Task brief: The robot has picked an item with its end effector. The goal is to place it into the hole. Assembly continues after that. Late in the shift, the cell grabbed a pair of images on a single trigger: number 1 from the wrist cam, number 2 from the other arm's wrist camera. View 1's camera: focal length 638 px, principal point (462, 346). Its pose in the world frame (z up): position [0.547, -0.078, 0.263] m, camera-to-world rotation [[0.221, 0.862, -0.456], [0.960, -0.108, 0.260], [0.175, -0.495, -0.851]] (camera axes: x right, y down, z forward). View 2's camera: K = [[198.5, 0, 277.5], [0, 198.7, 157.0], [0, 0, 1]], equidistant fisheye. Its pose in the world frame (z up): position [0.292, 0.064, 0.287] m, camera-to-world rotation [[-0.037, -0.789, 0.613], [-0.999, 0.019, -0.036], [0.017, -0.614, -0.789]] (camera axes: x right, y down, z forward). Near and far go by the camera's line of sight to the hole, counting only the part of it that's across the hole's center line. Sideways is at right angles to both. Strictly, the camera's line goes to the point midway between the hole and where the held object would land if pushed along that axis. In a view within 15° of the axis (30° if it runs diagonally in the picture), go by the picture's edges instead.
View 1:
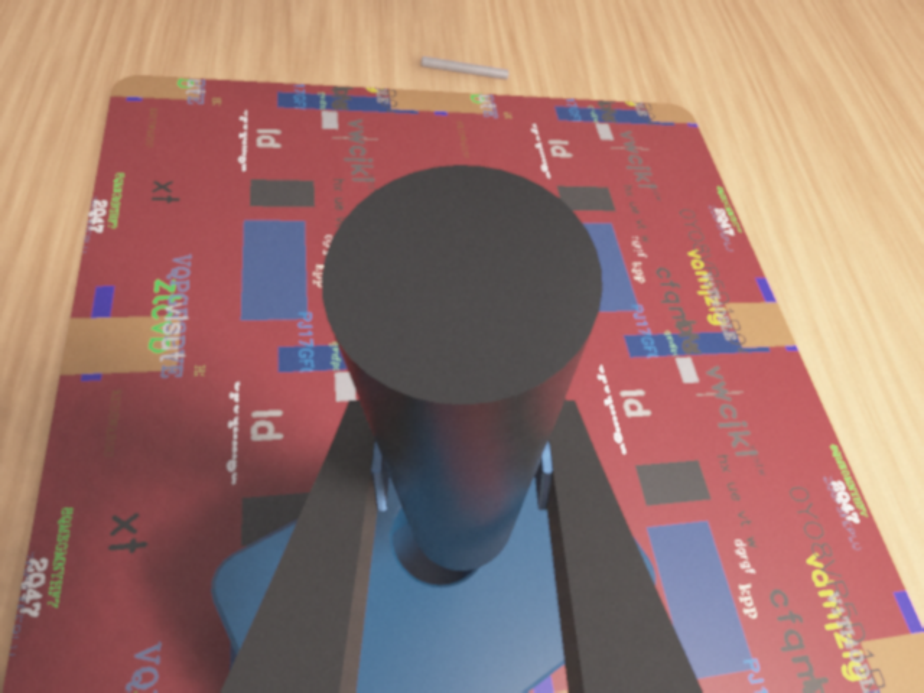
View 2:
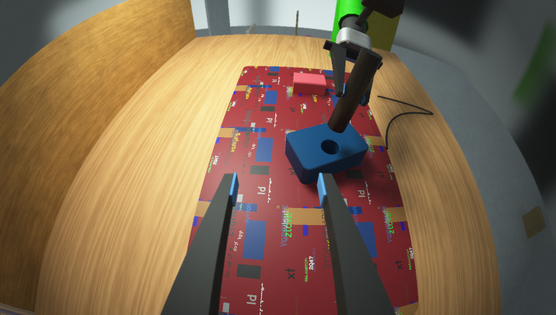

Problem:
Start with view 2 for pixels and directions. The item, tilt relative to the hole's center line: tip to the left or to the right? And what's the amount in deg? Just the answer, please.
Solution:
Left, 9°

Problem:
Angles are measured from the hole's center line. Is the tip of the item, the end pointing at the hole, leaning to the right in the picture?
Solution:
No

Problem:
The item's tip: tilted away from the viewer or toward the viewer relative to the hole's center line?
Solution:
Toward

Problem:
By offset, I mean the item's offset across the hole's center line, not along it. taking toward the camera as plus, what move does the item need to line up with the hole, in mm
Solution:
+4.8 mm
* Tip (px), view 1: (461, 516)
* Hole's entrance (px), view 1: (439, 534)
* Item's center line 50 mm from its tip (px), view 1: (461, 468)
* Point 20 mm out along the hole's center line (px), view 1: (449, 518)
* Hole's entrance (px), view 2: (330, 146)
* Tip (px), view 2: (336, 126)
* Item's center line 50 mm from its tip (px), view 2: (349, 100)
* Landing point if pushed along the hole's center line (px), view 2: (330, 144)
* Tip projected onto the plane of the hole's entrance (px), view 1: (440, 549)

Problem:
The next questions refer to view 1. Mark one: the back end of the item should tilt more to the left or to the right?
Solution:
right
